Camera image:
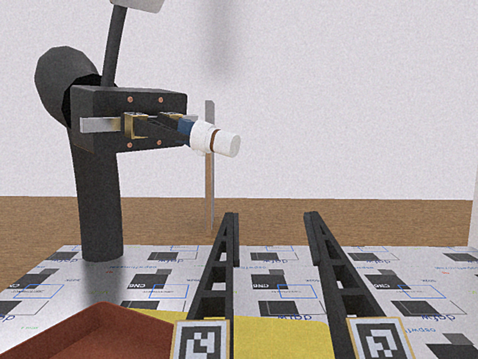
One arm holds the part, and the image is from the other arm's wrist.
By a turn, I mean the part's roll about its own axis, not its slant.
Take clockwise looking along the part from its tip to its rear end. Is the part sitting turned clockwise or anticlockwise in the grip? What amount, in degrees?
8° clockwise
